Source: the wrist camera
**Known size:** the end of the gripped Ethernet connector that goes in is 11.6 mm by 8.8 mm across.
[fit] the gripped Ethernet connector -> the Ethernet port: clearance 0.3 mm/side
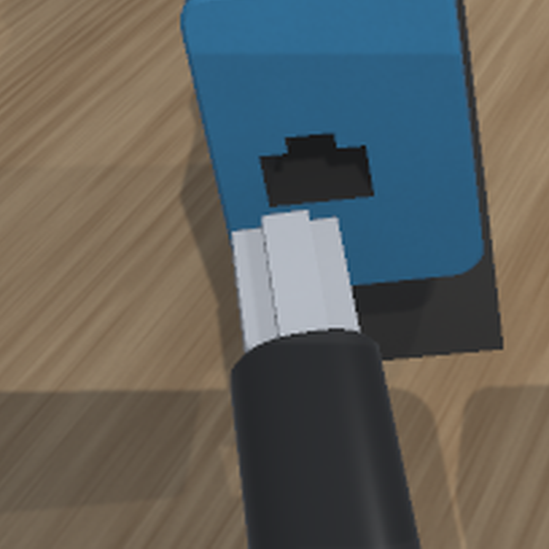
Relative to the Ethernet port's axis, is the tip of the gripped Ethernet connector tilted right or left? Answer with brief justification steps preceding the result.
Tip at [284, 239]
30 mm back along its center line: [328, 513]
If it were straight, that would be at [258, 464]
The difference has a component of 75.4 px right
At about 10.86 px/mm, that's 75.4 / 10.86 = 6.9 mm
Its back end leans asin(6.9 / 30) = 13° that way, so its tip points left
=> left
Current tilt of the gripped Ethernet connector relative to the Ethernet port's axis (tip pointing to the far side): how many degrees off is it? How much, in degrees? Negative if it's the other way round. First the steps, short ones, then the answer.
If it were straight, the gripped Ethernet connector would be seen about 41° from end-on
It's seen about 58° from end-on
Its back end leans 58 - 41 = 17° to the far side, so its tip points to the near side
=> -17
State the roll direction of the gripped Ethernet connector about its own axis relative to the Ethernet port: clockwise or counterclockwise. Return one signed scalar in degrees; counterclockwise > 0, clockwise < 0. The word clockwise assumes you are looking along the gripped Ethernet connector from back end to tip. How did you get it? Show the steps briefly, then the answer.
Across its tip, its midline runs from [232, 246] to [335, 231]
Matched to the Ethernet port, that would run from [233, 251] to [335, 227]
So it's rolled about 9° clockwise
=> -9
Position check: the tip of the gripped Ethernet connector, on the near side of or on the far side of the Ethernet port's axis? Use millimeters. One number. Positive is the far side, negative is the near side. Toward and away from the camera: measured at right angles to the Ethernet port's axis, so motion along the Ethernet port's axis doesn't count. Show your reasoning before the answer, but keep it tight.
Tip at [284, 239], Ethernet port at [317, 176]
Gap along the axis ≈ 5.6 mm
Pushed straight in, it lands at [288, 207]
Its miss has a component of 32.7 px to the far side
Scale that way ≈ 6.98 px/mm
Offset = 32.7 / 6.98 = 4.7 mm
=> 4.7
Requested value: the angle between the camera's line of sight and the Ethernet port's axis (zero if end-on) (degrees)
38°
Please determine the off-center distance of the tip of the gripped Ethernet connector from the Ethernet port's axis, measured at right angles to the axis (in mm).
5.5 mm
